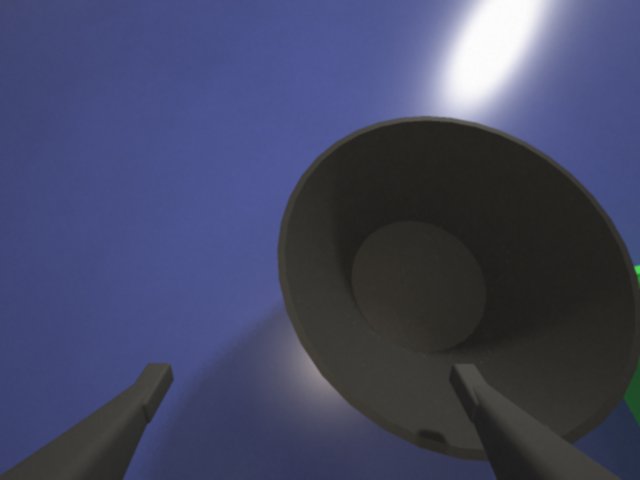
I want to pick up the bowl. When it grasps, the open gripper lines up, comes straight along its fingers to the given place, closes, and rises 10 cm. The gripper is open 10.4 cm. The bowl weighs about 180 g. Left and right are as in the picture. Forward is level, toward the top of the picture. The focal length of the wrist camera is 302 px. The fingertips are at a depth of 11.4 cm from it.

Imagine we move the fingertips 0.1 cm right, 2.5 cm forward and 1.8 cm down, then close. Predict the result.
It swings in the fingers, since they grip too far from its center of mass.
